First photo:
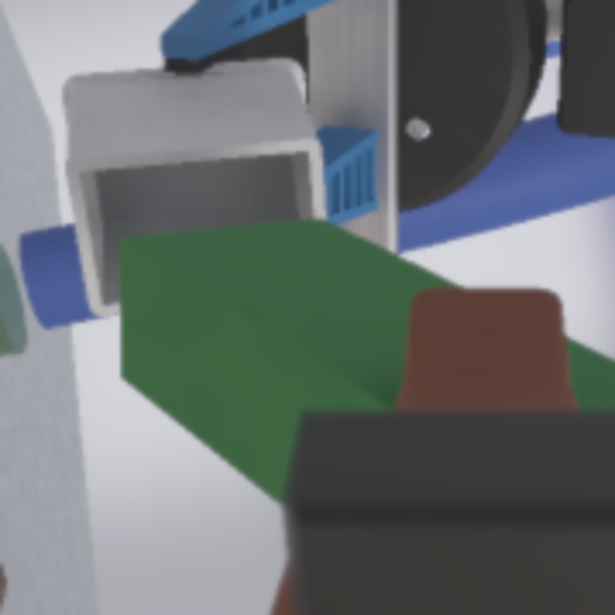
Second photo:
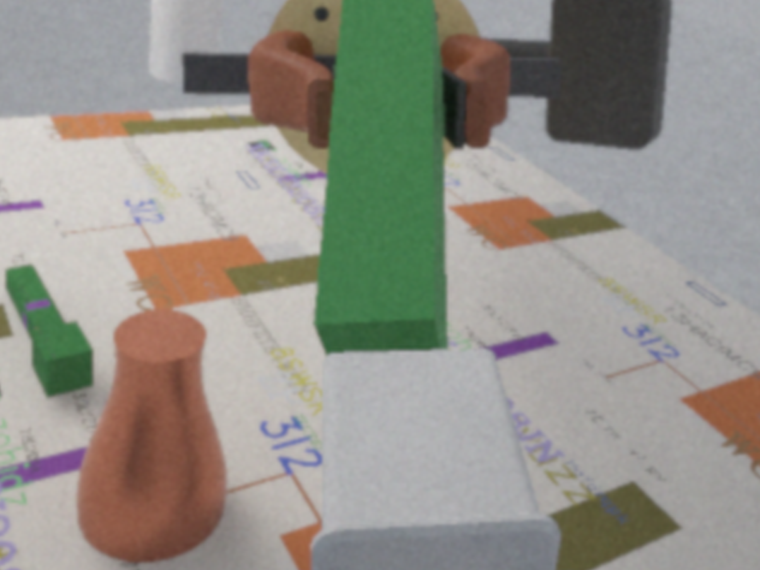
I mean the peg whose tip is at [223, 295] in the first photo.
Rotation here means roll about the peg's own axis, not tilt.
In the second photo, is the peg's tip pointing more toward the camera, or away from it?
toward

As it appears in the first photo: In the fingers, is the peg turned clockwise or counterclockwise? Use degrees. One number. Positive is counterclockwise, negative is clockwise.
-11
